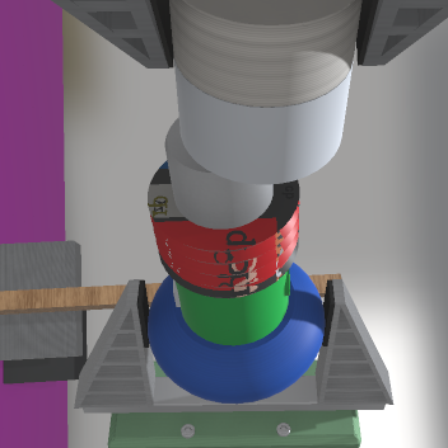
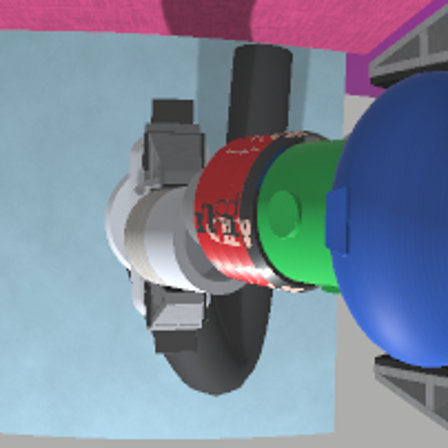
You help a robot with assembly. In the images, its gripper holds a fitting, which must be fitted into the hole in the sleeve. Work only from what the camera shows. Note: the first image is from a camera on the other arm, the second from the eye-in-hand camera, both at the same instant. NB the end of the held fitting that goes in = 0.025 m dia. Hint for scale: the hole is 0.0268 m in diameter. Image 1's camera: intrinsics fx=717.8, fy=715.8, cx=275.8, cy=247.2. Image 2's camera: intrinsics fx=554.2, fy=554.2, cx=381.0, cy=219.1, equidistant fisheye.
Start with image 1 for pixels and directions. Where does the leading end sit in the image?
[218, 136]
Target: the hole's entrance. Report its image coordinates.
[261, 126]
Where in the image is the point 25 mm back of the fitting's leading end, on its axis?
[225, 208]
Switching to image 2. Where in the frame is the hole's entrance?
[221, 239]
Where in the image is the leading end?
[217, 207]
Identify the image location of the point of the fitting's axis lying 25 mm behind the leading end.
[271, 210]
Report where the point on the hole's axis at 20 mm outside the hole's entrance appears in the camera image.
[260, 240]
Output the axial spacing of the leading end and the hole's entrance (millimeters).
10.0 mm
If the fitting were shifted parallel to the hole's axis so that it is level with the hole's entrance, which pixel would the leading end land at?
[199, 208]
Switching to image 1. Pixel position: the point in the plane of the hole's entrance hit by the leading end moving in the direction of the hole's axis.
[217, 102]
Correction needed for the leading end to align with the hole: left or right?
Right
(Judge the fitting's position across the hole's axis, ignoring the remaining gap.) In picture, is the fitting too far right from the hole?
No
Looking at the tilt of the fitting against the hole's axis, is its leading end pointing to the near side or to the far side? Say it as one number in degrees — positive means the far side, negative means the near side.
0
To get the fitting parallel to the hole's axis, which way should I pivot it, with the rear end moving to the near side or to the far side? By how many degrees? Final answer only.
0°
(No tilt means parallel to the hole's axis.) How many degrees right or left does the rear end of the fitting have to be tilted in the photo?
3° left.
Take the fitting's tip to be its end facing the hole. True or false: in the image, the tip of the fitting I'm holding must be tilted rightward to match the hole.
True
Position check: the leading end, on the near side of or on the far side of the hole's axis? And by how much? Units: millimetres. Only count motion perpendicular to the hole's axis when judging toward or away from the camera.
Far side, 7.9 mm
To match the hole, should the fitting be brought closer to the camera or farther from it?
Closer
